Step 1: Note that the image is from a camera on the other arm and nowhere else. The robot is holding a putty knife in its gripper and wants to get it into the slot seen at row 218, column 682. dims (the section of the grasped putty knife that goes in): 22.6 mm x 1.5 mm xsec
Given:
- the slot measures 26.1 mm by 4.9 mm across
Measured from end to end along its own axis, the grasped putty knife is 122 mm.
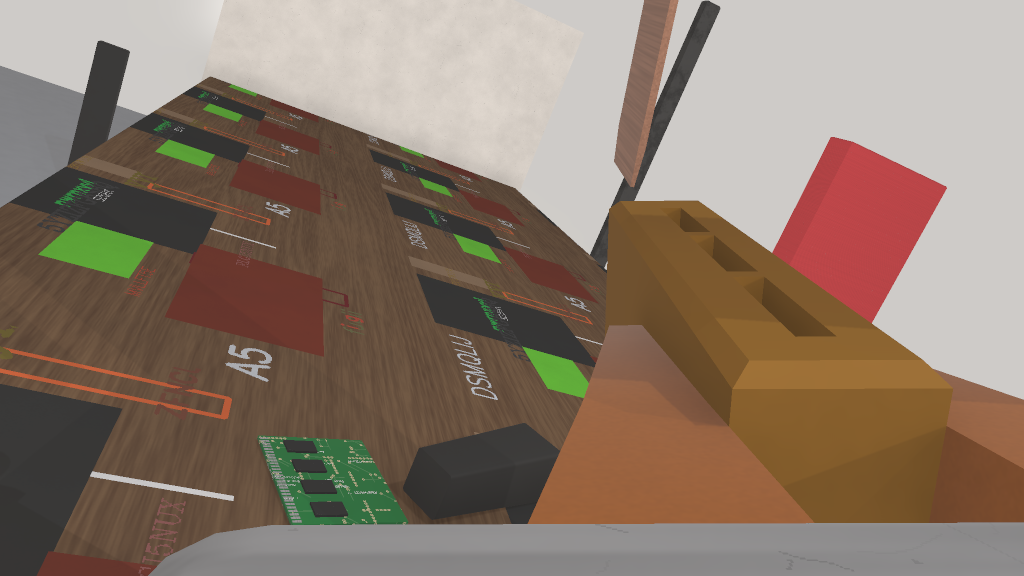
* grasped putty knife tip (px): (623, 173)
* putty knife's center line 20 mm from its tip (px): (643, 77)
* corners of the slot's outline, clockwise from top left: (659, 207), (680, 207), (710, 231), (685, 232)
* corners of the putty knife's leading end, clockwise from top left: (614, 161), (617, 162), (633, 187), (630, 186)
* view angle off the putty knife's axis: 77.0 deg
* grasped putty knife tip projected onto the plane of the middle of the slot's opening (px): (621, 217)

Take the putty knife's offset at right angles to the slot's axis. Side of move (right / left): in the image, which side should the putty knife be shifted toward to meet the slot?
Right

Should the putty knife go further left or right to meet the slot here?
right

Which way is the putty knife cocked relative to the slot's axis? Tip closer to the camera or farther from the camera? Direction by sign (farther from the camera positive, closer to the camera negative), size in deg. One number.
5.1

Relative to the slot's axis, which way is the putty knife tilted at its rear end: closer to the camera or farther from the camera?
closer

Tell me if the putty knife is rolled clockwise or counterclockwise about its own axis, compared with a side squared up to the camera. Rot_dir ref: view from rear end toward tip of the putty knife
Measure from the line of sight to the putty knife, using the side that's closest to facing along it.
counterclockwise

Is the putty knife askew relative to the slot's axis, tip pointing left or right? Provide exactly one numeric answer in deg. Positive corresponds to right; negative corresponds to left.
-9.8

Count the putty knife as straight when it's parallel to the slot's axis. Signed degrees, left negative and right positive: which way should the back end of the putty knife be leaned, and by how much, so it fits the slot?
-9.8°
